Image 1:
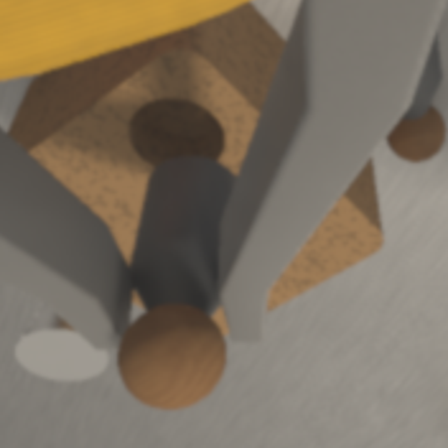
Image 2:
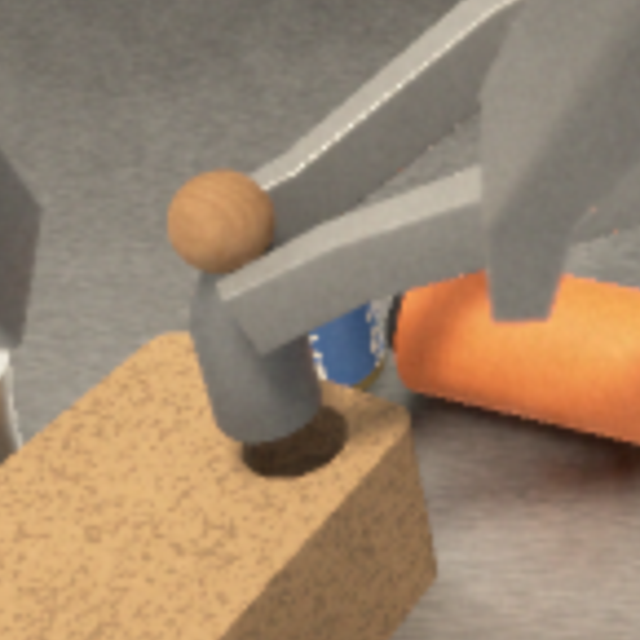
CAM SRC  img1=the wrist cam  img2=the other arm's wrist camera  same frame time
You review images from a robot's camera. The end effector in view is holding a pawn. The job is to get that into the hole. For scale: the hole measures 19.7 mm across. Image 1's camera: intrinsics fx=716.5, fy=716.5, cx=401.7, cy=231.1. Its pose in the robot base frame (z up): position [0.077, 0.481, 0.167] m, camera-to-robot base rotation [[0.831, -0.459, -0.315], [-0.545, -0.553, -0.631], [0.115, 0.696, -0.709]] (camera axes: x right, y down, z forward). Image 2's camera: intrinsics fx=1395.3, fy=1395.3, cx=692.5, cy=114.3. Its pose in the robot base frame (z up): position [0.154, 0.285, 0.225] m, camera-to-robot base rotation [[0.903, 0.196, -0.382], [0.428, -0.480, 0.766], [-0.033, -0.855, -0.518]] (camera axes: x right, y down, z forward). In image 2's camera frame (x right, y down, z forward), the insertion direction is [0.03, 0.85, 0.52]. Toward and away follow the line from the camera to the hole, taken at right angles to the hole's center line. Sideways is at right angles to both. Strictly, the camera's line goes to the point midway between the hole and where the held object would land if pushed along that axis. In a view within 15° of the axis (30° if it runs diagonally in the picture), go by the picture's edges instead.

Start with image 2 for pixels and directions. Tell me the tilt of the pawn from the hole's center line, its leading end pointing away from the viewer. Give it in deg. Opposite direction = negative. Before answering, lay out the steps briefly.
Leading end at (269, 407)
30 mm back along its center line: (234, 272)
If it were straight, that would be at (234, 272)
The difference has a component of 0.0 px away from the viewer
At about 3.43 px/mm, that's 0.0 / 3.43 = 0.0 mm
Its tail end leans asin(0.0 / 30) = 0° that way
Answer: 0
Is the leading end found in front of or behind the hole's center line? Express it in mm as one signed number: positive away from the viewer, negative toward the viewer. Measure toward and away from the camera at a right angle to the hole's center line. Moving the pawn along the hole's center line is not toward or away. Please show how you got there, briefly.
Image 2: leading end at (269, 407), hole at (295, 440)
Image 1: leading end at (195, 191), hole at (177, 137)
Let g be the gap along the axis, d the offset away from image 2's camera, and s the offset to the right in image 2
s ≈ -3.0 mm
In image 2 it looks 6.9 mm out along the axis: 0.75 g + 0.66 d = 6.9
In image 1 it looks 5.2 mm across the axis (right is positive): -0.98 d - 0.2 s = 5.2
Solving: g = 13.3 mm, d = -4.7 mm
Answer: -4.7
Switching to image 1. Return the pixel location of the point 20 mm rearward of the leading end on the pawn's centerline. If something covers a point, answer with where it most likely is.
(185, 263)
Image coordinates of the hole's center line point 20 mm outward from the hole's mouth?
(166, 200)
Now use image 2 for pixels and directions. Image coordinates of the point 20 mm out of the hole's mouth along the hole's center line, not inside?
(275, 358)
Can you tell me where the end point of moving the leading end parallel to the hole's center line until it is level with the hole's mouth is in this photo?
(283, 462)
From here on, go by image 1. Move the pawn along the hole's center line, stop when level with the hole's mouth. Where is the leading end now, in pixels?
(201, 149)
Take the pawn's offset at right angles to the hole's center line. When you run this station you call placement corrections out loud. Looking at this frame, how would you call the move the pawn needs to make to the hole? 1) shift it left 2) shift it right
1
